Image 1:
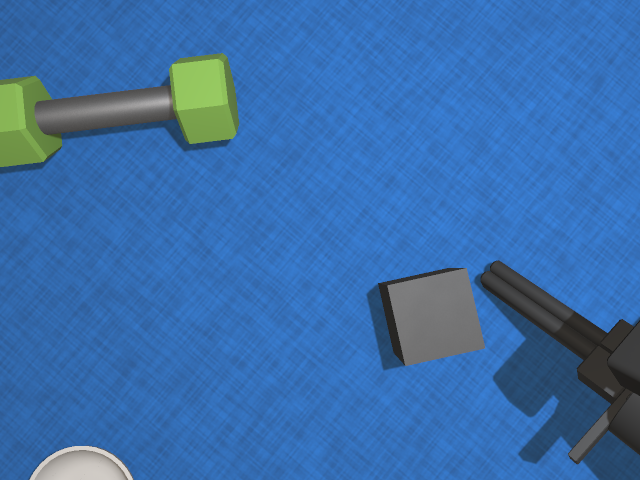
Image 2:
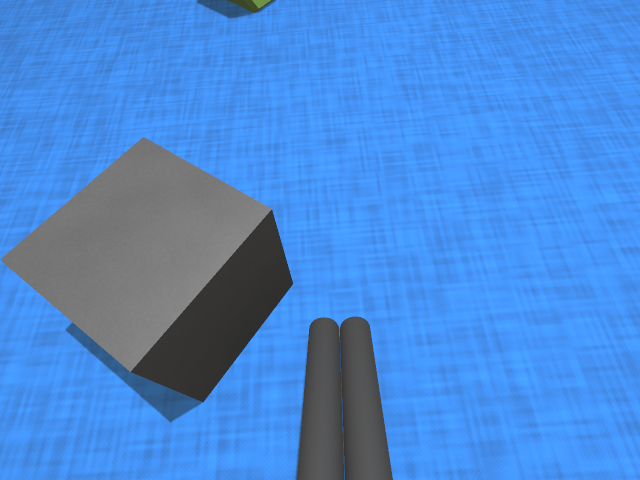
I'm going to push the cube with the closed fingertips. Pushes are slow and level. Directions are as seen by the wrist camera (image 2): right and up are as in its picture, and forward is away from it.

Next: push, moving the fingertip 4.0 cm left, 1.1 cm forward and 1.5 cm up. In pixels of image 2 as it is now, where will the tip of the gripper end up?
(234, 291)

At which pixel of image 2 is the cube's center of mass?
(174, 274)

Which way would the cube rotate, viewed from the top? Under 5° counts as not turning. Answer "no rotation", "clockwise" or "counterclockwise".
counterclockwise

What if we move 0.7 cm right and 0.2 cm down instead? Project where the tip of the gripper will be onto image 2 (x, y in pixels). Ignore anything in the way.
(359, 344)
